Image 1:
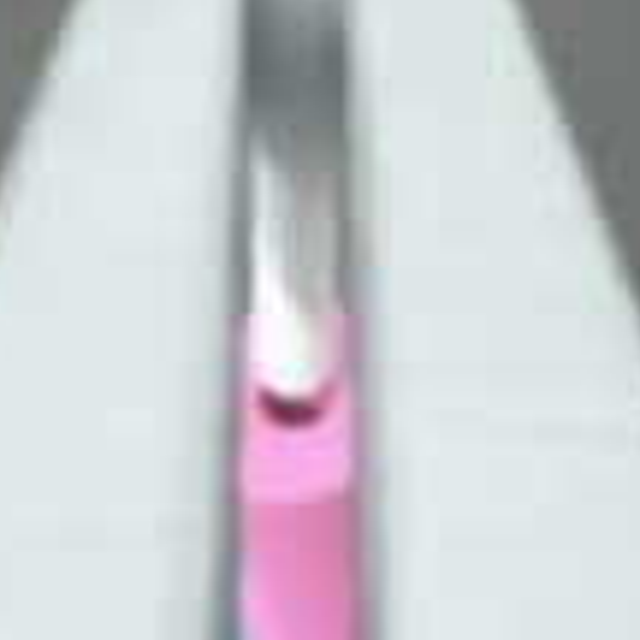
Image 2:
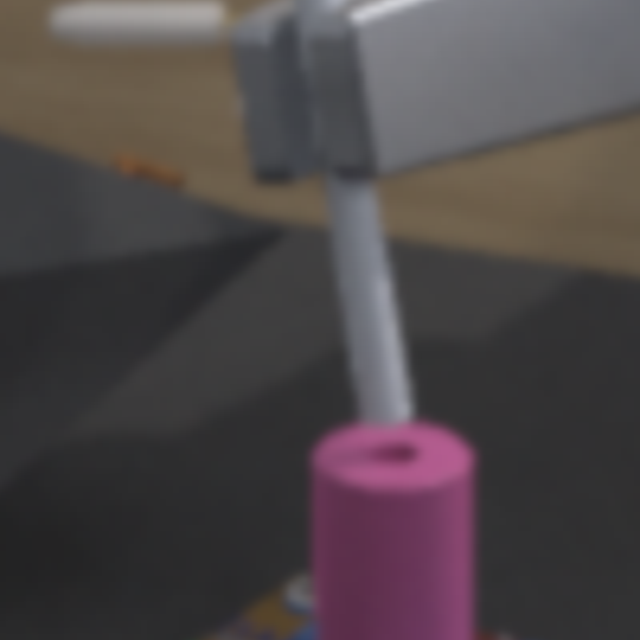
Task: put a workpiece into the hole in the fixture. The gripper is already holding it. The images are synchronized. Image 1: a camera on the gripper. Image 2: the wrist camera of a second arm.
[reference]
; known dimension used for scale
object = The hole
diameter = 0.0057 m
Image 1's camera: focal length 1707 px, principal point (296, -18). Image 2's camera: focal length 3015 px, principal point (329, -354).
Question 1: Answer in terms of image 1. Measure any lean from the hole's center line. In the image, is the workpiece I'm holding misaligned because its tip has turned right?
No
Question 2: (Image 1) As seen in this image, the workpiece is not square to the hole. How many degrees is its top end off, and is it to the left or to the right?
11 degrees, to the right
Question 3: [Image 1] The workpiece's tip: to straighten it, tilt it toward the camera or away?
Toward, by 6°.
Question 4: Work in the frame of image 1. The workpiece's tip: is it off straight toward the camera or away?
Away, by 6°.
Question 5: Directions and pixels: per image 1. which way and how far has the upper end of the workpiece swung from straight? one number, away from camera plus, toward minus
-6°
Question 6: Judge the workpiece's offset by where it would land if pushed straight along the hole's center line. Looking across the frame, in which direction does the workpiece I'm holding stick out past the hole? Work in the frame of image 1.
To the right.
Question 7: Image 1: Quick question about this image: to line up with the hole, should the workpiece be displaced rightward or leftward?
It should be displaced leftward.
